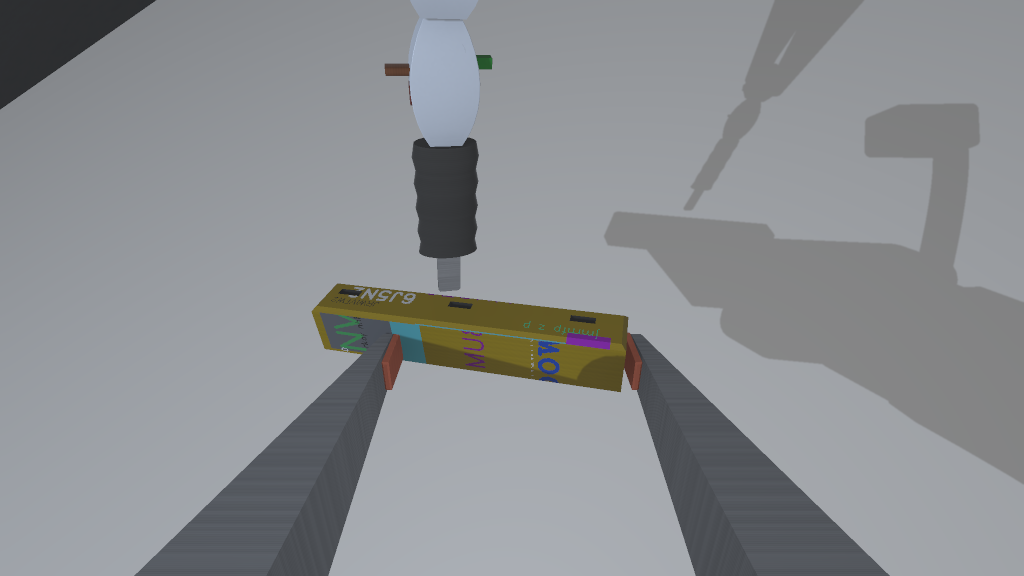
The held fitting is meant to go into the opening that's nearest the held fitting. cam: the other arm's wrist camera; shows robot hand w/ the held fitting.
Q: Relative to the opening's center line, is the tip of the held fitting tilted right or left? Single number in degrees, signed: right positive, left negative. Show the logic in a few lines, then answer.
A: Tip at (449, 289)
50 mm back along its center line: (445, 132)
If it were straight, that would be at (426, 124)
The difference has a component of 17.3 px right
At about 4.14 px/mm, that's 17.3 / 4.14 = 4.2 mm
Its tail end leans asin(4.2 / 50) = 5° that way, so its tip points left
Answer: -5
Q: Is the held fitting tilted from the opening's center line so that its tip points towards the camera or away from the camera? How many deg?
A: 7° away
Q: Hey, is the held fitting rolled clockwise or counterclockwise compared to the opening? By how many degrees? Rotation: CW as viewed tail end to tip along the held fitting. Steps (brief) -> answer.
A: Across its tip, its midline runs from (440, 290) to (458, 288)
Matched to the opening, that would run from (440, 287) to (458, 291)
So it's rolled about 26° counterclockwise
Answer: 26° counterclockwise
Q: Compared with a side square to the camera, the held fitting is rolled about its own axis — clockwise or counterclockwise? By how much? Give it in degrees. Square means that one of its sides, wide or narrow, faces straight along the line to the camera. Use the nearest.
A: 5° counterclockwise
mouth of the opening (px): (460, 305)
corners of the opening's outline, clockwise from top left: (450, 301), (473, 303), (470, 309), (447, 306)
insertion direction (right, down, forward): [0.04, 0.82, 0.57]
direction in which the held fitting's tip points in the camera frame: [-0.06, 0.75, 0.65]
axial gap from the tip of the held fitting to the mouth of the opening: 6.6 mm
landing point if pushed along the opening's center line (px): (451, 306)
